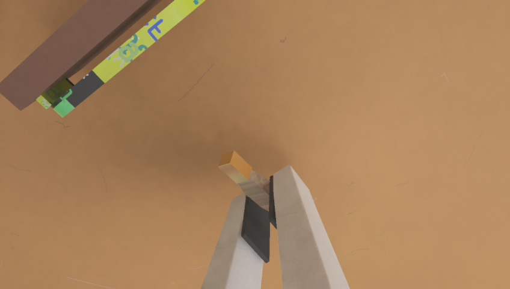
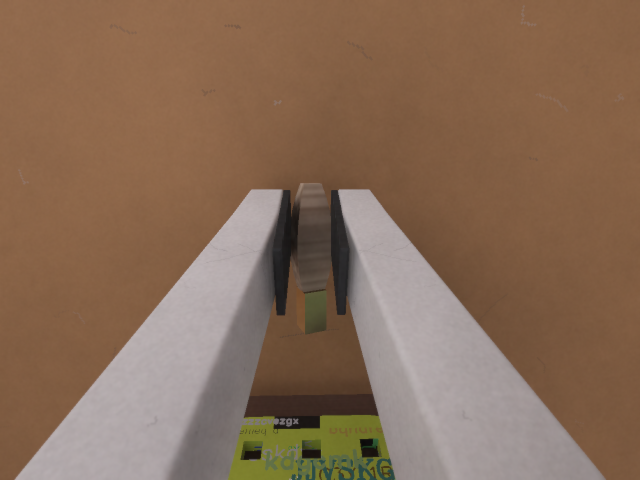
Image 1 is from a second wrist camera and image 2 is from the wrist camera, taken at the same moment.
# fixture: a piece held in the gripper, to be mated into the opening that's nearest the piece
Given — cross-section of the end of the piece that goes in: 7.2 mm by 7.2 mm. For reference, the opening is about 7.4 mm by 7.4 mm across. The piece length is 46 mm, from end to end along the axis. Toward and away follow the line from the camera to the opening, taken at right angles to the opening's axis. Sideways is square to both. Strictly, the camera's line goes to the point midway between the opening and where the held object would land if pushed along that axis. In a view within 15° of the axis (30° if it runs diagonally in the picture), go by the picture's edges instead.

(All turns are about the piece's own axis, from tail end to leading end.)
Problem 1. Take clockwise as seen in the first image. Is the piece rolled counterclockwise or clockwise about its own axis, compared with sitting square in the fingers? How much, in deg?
23° clockwise
